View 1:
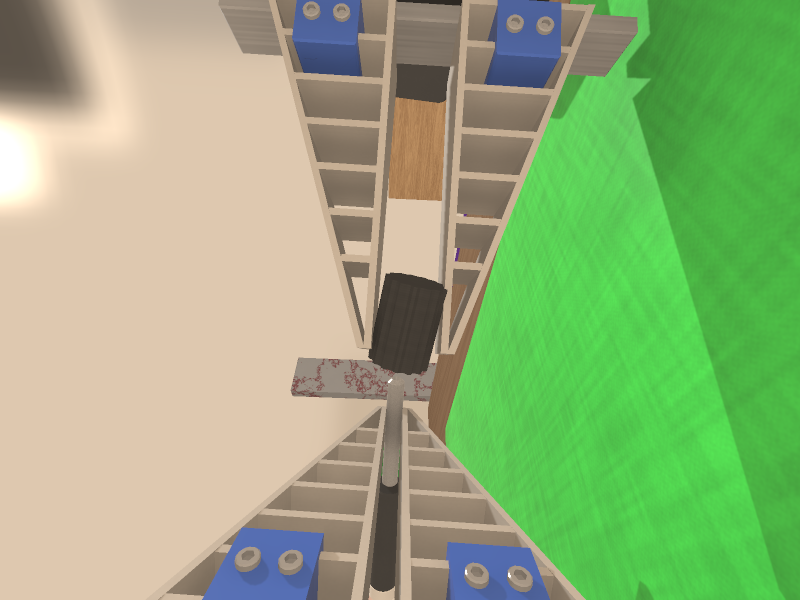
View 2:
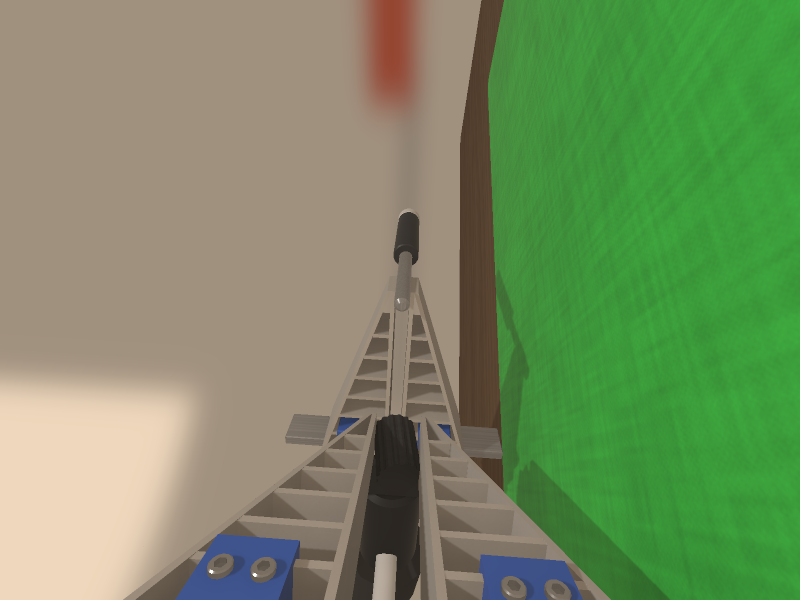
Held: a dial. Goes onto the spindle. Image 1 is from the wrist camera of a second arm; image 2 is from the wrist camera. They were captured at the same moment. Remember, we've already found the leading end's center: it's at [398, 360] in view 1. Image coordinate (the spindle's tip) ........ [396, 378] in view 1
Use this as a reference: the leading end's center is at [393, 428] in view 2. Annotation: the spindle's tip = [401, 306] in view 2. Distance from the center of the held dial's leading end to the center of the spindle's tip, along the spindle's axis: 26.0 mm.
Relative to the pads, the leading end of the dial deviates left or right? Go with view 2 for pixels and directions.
Left
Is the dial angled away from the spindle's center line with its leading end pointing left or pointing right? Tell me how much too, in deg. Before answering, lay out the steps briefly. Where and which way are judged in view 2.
Leading end at [393, 428]
20 mm back along its center line: [398, 470]
If it were straight, that would be at [390, 470]
The difference has a component of 8.1 px right
At about 2.66 px/mm, that's 8.1 / 2.66 = 3.0 mm
Its back end leans asin(3.0 / 20) = 9° that way, so its leading end points left
Answer: 9° left
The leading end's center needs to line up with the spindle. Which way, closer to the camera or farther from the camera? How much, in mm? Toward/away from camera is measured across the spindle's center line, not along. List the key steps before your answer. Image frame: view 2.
View 2: leading end at [393, 428], spindle at [401, 306]
View 1: leading end at [398, 360], spindle at [396, 378]
Let g be the gap along the axis, d the offset away from view 2's camera, and s the offset to the right in view 2
s ≈ 0.8 mm
In view 2 it looks 51.2 mm out along the axis: 0.54 g + 0.84 d = 51.2
In view 1 it looks 4.9 mm out along the axis: 0.91 g - 0.42 d - 0.01 s = 4.9
Solving: g = 25.9 mm, d = 44.3 mm
Answer: 44.3 mm closer
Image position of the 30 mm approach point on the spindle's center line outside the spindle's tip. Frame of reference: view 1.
[401, 306]
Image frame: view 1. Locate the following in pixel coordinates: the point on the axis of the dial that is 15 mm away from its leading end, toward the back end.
[410, 309]
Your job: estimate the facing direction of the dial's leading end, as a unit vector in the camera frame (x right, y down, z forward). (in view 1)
[-0.22, 0.95, 0.23]
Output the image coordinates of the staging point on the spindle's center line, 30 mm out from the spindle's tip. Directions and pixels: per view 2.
[397, 352]
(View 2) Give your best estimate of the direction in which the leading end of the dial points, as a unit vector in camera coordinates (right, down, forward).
[-0.10, -0.52, 0.85]
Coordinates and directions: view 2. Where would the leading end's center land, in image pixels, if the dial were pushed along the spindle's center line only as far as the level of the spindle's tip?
[397, 384]
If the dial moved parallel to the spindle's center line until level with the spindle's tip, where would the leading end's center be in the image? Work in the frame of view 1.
[392, 442]
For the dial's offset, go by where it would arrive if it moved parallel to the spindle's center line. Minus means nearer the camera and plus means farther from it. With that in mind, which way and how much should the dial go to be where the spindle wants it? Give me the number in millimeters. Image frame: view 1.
+44.2 mm
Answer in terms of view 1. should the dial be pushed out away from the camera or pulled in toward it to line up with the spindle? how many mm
pushed out away from the camera, 44.2 mm
